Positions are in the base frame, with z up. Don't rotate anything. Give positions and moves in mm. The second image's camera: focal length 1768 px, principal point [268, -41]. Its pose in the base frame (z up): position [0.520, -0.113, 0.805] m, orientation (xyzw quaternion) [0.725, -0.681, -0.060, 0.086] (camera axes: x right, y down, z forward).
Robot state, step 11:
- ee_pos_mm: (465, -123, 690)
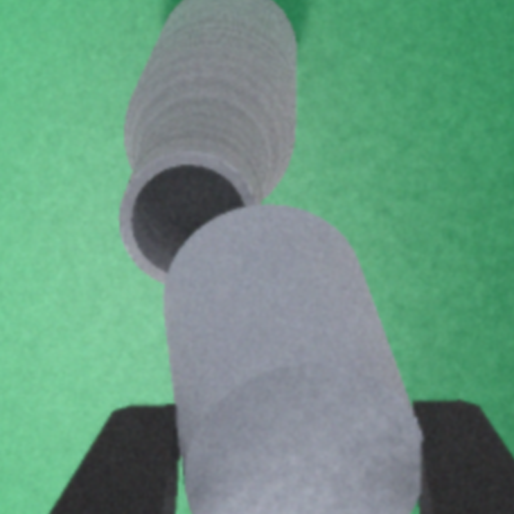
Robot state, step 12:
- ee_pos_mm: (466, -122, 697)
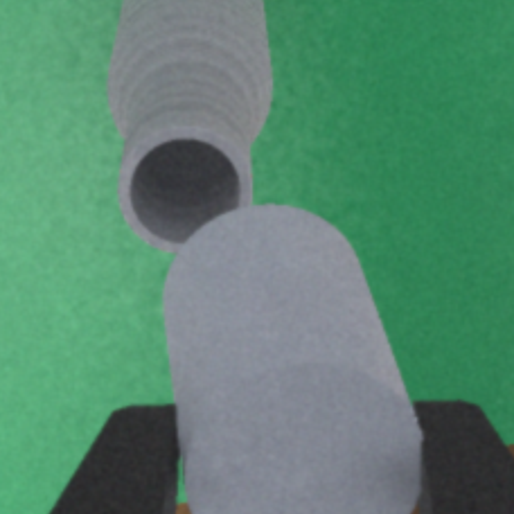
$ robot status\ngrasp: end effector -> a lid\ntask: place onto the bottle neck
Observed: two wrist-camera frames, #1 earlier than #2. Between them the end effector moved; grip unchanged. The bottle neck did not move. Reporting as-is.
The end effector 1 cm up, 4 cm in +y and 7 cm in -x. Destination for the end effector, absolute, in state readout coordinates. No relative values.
(396, -82, 707)

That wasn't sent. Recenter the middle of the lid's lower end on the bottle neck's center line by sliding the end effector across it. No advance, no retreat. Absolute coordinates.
(470, -116, 697)
